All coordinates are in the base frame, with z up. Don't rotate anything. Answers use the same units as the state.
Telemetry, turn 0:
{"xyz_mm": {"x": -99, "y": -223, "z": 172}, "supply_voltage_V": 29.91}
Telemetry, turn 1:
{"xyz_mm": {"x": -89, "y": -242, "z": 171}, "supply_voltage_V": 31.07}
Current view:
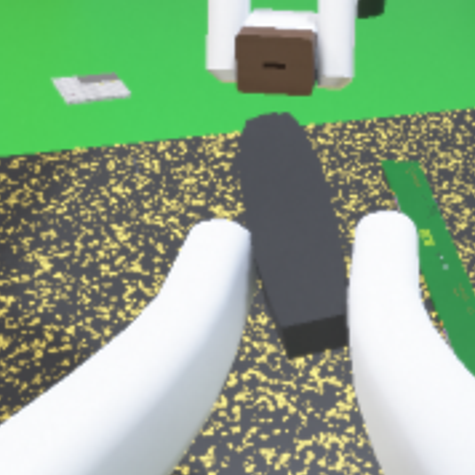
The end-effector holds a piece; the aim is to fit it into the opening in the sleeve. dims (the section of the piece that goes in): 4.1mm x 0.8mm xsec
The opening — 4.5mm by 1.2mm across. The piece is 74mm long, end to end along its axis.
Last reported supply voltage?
31.07 V
